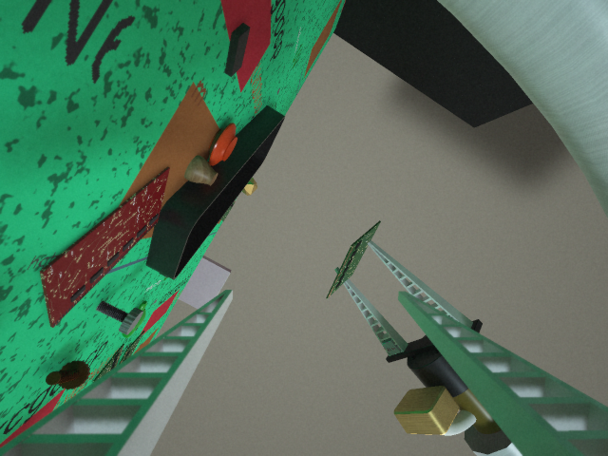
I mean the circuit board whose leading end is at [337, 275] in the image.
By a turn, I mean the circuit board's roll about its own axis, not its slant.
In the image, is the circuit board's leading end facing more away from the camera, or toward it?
Toward
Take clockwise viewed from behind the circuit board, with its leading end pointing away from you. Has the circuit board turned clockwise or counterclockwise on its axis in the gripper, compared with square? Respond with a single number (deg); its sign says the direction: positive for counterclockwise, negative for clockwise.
-16
